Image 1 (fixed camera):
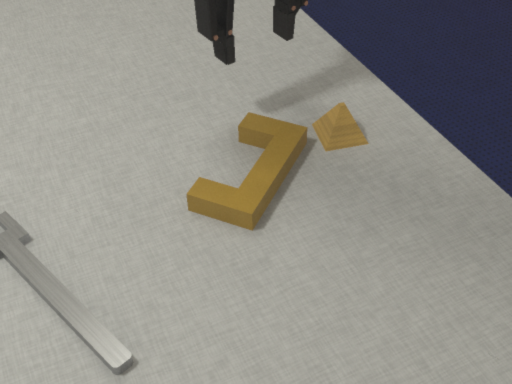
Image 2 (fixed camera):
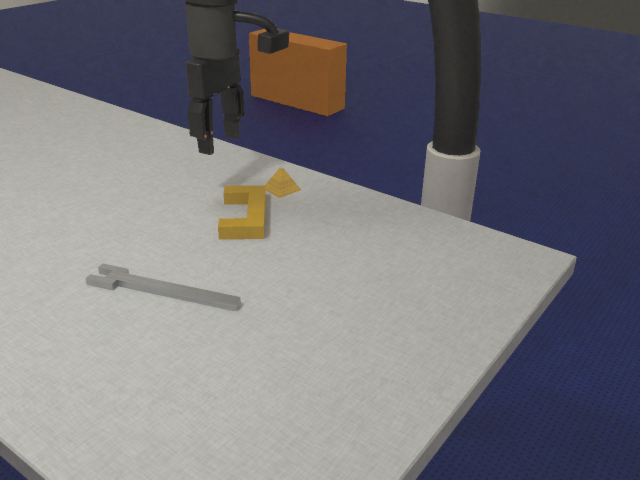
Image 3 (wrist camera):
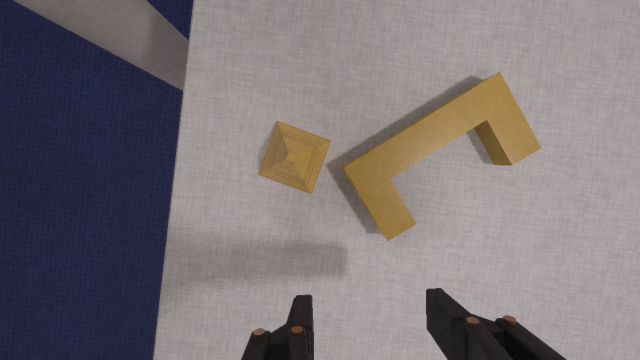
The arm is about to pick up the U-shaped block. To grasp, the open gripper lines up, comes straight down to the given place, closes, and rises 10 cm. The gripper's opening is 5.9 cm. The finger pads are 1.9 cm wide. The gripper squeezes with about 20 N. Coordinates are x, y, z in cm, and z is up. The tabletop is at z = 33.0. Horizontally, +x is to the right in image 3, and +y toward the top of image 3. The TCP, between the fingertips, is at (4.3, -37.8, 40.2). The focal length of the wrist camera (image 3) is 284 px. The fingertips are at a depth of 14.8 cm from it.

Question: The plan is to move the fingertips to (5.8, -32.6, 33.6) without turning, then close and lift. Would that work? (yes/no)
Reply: yes

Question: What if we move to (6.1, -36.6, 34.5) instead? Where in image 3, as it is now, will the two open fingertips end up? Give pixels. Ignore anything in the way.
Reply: (337, 255) and (418, 251)

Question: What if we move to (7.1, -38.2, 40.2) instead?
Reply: (366, 321) and (477, 315)

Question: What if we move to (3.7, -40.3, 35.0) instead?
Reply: (304, 309) and (387, 305)

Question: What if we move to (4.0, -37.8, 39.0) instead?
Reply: (307, 303) and (412, 298)

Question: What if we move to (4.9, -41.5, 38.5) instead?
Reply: (323, 359) and (423, 354)

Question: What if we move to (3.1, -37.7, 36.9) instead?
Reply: (293, 285) and (385, 280)

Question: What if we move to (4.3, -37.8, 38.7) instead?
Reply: (313, 300) and (415, 295)
